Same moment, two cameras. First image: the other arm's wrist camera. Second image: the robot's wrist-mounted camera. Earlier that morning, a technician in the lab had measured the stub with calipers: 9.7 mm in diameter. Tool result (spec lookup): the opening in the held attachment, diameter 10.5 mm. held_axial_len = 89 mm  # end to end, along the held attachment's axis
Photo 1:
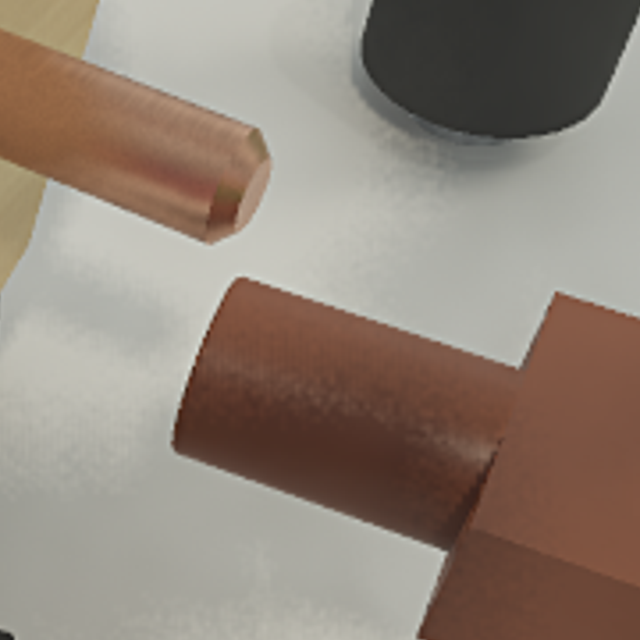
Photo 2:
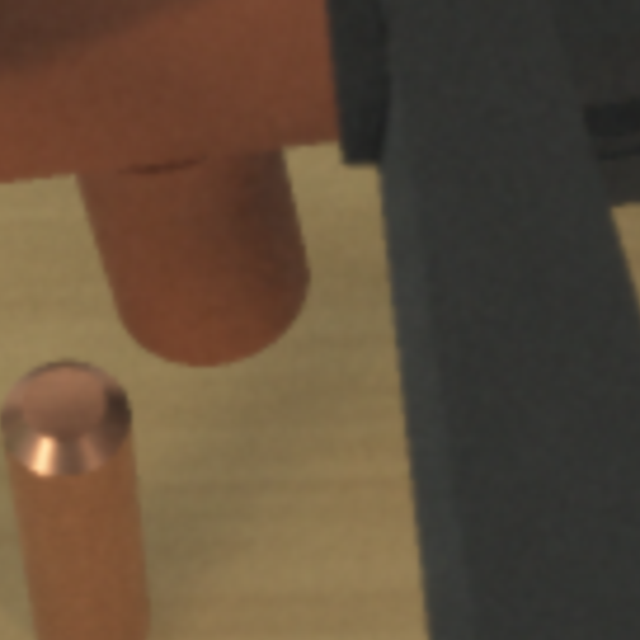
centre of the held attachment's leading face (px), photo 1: [205, 364]
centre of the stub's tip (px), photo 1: [253, 195]
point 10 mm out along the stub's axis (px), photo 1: [369, 242]
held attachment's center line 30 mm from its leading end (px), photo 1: [578, 494]
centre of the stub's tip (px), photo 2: [63, 404]
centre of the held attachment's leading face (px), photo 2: [211, 283]
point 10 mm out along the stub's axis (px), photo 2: [53, 325]
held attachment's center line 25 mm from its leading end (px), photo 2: [154, 66]
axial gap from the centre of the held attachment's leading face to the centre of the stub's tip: 3 mm
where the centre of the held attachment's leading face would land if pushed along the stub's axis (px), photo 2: [213, 305]
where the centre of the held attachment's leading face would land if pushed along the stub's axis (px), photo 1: [173, 350]

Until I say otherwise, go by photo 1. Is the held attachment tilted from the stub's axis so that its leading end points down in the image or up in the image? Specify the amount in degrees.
down, 4 deg

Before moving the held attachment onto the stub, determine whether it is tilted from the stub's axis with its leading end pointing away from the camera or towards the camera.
towards

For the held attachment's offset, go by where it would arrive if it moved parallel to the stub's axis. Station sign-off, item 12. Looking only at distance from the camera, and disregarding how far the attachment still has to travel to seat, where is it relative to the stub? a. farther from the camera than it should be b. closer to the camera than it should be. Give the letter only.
b

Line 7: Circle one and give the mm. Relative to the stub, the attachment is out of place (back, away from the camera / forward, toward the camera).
Forward, toward the camera, 3 mm
